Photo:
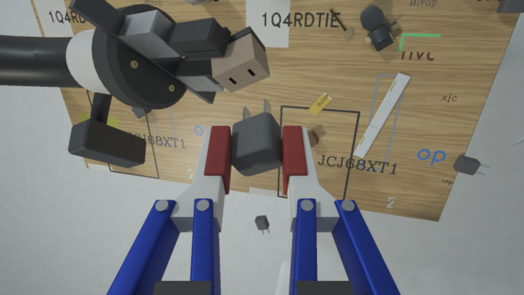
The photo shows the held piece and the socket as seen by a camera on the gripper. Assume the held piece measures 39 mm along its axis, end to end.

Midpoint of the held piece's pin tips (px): (257, 105)
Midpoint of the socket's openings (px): (242, 76)
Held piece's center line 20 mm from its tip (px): (256, 132)
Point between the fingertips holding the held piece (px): (256, 137)
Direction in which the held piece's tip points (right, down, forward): [0.00, -0.77, 0.63]
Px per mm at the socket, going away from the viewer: 1.1
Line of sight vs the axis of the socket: 53°
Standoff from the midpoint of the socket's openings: 21 mm
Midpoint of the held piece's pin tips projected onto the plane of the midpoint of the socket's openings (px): (252, 75)
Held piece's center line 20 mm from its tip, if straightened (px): (262, 138)
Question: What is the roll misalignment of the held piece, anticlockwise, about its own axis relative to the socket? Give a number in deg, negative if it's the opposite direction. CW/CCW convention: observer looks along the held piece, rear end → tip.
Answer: -1
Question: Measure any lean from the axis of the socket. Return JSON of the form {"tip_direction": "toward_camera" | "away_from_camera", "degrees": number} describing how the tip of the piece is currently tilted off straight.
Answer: {"tip_direction": "away_from_camera", "degrees": 17}
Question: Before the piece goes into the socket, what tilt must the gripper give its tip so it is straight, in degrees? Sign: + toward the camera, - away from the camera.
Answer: +17°
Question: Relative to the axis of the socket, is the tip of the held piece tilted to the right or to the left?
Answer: Right
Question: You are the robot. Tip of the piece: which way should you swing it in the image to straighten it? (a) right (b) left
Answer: b
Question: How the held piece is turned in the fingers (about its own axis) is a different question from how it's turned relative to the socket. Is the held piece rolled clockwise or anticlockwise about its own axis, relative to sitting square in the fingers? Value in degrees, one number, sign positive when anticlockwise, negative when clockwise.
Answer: 27
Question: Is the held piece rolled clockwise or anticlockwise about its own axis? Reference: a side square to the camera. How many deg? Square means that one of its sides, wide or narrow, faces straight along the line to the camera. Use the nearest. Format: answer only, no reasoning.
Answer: 29° anticlockwise
